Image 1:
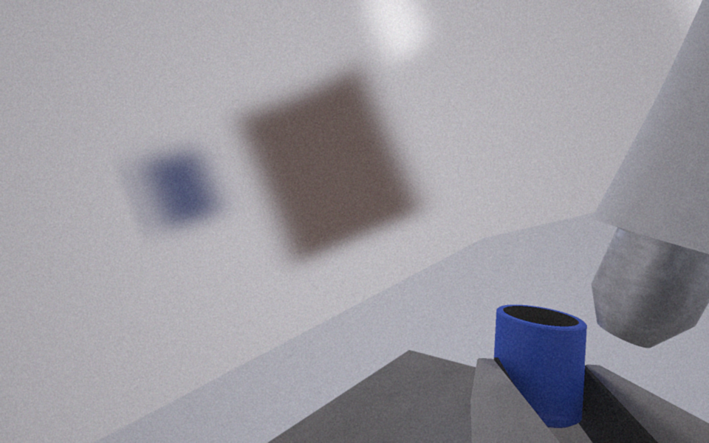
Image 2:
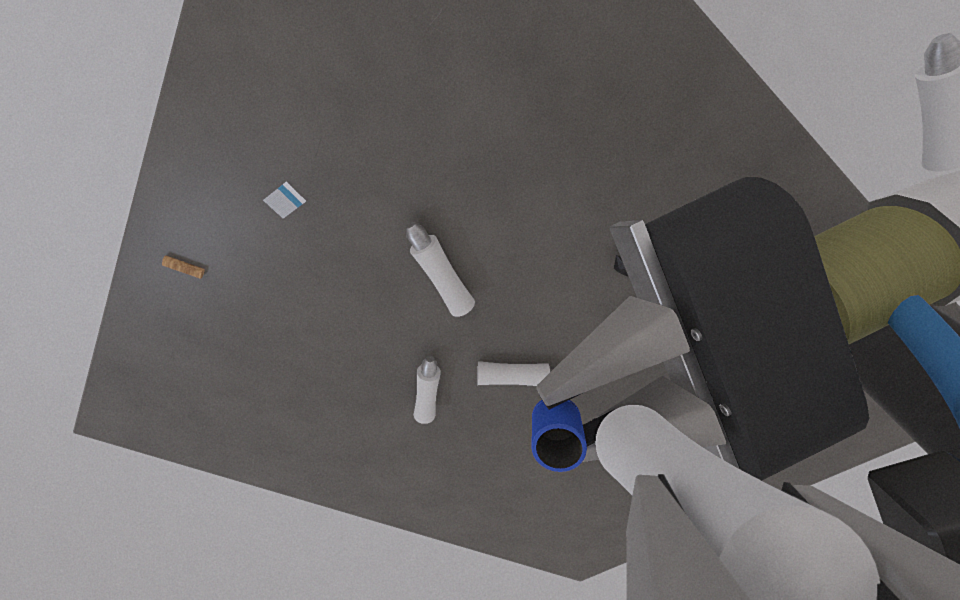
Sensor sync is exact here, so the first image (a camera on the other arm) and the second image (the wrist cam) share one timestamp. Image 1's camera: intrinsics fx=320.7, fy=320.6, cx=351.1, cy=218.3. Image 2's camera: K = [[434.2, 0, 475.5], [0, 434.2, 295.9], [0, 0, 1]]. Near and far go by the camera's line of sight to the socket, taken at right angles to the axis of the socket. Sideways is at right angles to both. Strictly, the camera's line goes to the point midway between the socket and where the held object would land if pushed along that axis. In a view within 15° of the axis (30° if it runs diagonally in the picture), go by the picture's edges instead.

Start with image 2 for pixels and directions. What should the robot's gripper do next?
Swing the grasped part's tail end 9° left and 15° away from the camera, pivoting on its tip. Move the grasped part 22.2 mm left and 7.9 mm away from the camera. Then slide it straight in.
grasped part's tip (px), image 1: (623, 333)
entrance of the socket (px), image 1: (539, 315)
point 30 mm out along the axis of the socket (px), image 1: (545, 203)
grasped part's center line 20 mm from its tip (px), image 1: (671, 238)
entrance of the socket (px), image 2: (559, 448)
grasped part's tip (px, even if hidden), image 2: (616, 427)
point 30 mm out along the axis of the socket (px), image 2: (564, 503)
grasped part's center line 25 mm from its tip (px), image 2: (640, 449)
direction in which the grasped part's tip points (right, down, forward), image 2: [0.03, 0.04, 1.00]
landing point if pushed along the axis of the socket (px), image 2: (614, 421)
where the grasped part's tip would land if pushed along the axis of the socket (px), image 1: (621, 353)
